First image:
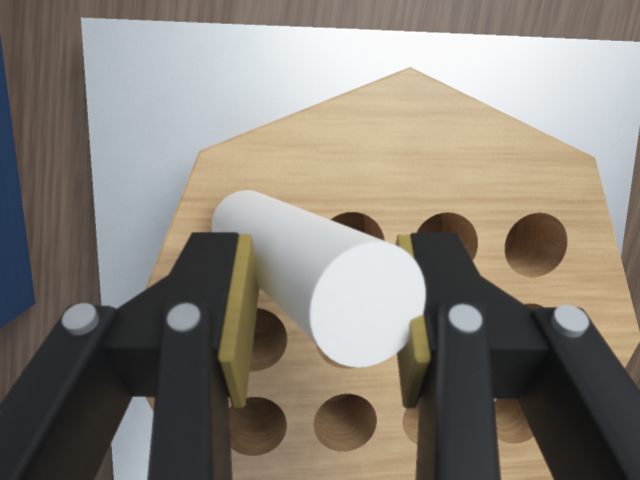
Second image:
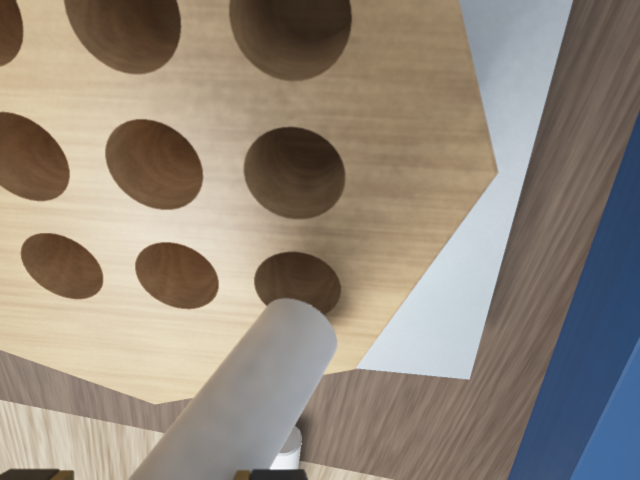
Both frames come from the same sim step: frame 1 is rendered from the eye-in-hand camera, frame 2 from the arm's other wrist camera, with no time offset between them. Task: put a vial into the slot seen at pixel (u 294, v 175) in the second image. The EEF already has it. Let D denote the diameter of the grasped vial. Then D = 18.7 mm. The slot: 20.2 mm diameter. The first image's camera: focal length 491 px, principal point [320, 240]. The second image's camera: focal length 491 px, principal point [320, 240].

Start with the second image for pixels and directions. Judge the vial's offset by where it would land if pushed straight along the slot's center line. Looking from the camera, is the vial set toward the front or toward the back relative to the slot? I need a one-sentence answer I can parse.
It is set toward the back.
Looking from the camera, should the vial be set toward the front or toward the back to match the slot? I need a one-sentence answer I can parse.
It should be set toward the front.
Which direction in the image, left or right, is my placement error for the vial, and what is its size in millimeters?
Right, 9.6 mm
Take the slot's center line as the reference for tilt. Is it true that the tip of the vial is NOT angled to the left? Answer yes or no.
yes
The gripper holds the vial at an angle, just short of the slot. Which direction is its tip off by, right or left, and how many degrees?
Right, 17.0 degrees
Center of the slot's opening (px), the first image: [253, 340]
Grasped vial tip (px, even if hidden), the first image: [245, 224]
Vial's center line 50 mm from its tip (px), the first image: [317, 271]
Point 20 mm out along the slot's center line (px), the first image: [251, 370]
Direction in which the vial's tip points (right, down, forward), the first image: [-0.39, -0.20, 0.90]
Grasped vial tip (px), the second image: [301, 328]
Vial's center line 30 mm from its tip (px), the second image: [228, 436]
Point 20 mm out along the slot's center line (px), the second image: [274, 232]
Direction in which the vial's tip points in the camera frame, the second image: [0.41, -0.51, 0.75]
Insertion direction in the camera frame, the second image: [0.12, -0.57, 0.82]
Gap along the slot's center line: 5.8 mm
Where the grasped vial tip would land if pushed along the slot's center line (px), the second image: [305, 311]
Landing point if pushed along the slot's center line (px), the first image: [246, 221]
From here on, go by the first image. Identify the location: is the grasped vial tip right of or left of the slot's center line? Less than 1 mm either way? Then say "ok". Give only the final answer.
Left
